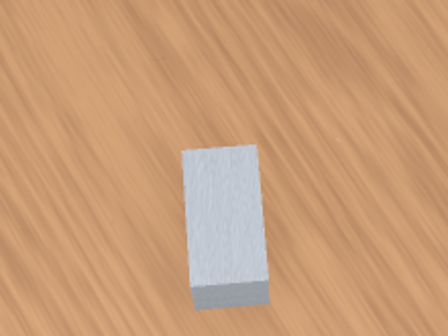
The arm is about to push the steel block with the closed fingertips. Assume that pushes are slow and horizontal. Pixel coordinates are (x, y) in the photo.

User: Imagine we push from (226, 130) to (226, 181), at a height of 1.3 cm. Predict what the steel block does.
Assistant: It slides along with almost no turn.
